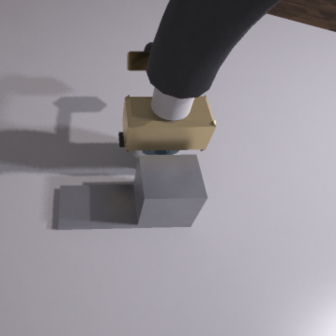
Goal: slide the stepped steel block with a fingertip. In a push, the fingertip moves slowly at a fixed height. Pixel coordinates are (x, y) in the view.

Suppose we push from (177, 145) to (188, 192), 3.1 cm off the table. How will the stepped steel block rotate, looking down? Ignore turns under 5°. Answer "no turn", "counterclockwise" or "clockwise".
clockwise
